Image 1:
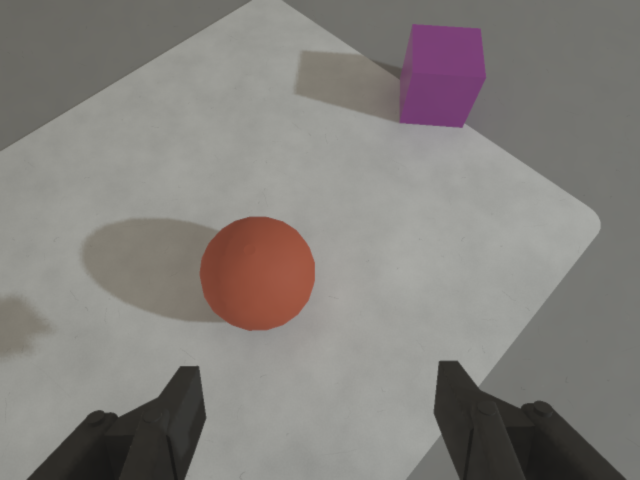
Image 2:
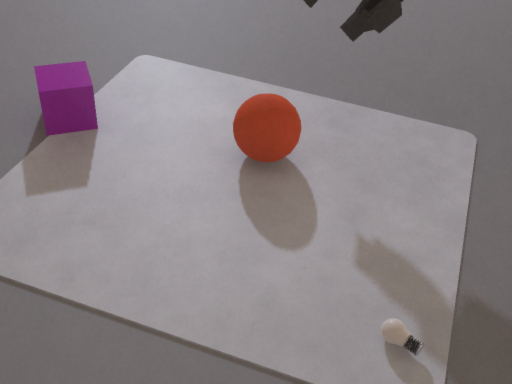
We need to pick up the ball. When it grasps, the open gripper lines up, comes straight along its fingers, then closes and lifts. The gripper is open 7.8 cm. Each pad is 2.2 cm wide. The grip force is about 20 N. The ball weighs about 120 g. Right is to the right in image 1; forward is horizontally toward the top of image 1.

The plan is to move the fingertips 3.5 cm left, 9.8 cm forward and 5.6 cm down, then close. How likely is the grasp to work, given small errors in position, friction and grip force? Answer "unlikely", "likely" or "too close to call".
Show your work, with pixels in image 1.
Open fingertips: (189, 215) and (326, 213)
Their height above the table: 7.6 cm
Way in: clear.
The fingers overlap it by 0.3 cm from their tips.
They meet a corner or a slope.
That's too steep for friction to hold.
Answer: unlikely

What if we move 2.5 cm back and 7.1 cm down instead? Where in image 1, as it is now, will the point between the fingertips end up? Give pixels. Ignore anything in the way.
(319, 460)

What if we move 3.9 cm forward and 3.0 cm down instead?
(319, 302)

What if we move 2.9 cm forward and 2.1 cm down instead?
(319, 318)
